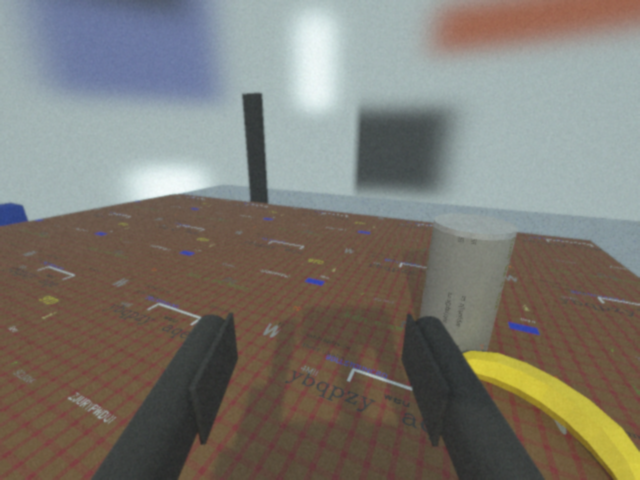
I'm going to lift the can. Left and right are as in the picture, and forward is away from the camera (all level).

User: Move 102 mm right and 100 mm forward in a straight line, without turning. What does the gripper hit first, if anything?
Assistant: Nothing
